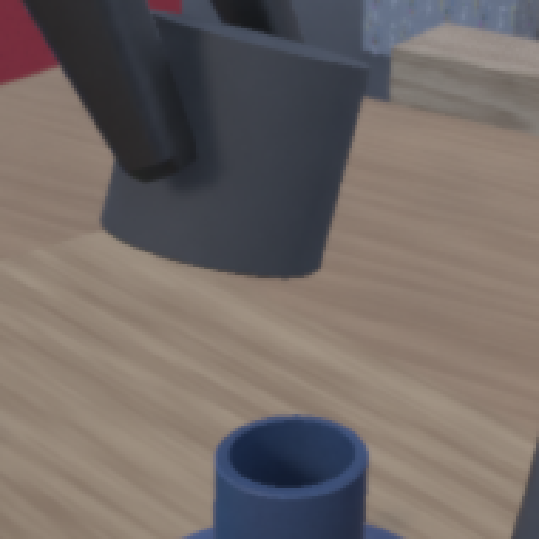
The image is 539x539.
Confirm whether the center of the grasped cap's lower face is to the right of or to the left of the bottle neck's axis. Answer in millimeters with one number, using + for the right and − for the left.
-7.6
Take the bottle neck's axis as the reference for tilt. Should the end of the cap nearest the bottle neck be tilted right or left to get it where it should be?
right
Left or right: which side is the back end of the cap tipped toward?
Right
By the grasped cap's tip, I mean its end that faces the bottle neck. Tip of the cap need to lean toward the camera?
No
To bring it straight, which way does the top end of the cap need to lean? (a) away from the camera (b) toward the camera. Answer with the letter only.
b
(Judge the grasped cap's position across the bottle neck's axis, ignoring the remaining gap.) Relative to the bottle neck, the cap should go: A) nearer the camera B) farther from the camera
A
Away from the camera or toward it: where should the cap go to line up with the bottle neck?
Toward it
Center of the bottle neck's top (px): [292, 452]
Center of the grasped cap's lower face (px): [211, 246]
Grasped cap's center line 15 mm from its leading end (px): [249, 91]
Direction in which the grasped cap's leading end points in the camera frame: [-0.26, 0.96, 0.09]
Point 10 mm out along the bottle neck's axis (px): [295, 357]
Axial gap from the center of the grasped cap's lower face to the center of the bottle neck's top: 16.6 mm
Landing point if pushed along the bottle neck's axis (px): [210, 401]
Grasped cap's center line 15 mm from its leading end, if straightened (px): [212, 94]
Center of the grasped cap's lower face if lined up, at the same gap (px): [297, 291]
